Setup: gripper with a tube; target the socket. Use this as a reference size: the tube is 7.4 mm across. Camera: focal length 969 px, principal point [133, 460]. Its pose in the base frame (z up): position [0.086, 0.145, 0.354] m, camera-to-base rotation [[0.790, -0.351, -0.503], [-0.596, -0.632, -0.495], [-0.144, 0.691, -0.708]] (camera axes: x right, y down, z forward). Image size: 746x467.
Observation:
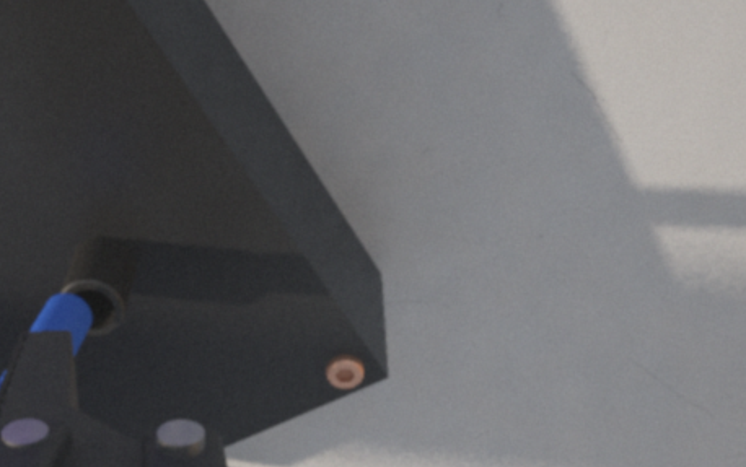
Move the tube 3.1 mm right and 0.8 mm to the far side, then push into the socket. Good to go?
No. Swing the tube's rear end 6° right and 5° to the far side, pivoting on its leading end. Then make that move, and slide it straight in.
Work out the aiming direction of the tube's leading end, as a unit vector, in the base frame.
[0.00, -0.13, -0.99]
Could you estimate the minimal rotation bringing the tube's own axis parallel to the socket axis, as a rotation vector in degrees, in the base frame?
[8, 0, 0]
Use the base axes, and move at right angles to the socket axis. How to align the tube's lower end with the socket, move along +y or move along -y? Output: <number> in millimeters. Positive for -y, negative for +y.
2.9
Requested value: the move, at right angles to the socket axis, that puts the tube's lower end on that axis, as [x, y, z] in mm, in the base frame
[1.2, -2.9, 0.0]
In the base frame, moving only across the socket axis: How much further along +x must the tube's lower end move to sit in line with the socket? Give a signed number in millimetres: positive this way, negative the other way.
1.2
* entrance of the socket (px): [90, 309]
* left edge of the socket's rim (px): [67, 302]
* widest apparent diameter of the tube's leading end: 49 px
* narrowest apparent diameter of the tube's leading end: 40 px
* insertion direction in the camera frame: [0.14, -0.69, 0.71]
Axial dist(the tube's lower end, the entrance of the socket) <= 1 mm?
no
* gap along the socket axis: 4.0 mm
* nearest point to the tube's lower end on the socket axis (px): [86, 324]
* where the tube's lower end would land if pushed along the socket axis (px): [73, 299]
